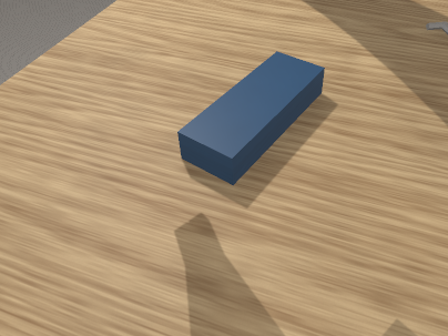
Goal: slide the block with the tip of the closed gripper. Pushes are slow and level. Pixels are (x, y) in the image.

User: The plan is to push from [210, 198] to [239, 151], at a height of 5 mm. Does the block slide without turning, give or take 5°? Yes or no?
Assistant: Yes
